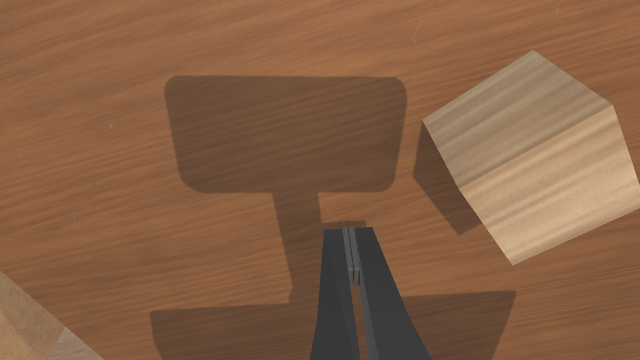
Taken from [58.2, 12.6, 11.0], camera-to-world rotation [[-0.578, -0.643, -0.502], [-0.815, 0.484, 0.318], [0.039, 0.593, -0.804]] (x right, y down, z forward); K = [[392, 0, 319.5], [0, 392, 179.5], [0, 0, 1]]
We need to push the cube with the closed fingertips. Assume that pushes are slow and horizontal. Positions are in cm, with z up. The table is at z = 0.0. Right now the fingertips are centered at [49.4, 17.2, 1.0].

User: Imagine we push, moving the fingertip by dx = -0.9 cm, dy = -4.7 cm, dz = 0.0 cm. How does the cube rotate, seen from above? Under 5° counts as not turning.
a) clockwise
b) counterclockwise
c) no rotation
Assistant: b

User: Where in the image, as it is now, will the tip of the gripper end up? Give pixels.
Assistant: [481, 188]

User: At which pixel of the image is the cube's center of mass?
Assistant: [522, 158]
